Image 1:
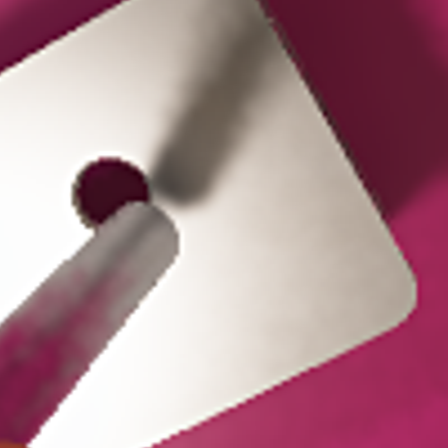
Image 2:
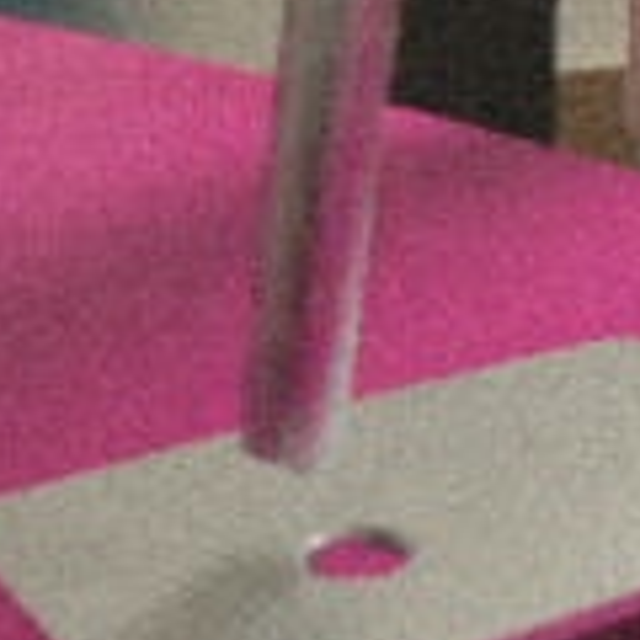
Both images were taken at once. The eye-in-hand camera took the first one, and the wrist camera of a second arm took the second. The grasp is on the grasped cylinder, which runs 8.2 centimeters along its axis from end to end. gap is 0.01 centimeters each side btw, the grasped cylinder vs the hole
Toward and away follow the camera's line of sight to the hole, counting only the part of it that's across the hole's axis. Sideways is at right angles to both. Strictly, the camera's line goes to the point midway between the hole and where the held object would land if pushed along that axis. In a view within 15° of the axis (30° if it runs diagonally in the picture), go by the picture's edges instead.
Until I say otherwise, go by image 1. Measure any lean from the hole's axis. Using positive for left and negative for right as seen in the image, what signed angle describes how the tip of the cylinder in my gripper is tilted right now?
-8°
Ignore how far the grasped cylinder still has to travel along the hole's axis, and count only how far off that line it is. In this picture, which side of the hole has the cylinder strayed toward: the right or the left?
It has strayed toward the right.
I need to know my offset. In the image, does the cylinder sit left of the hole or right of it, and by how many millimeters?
Right of it, 6 mm
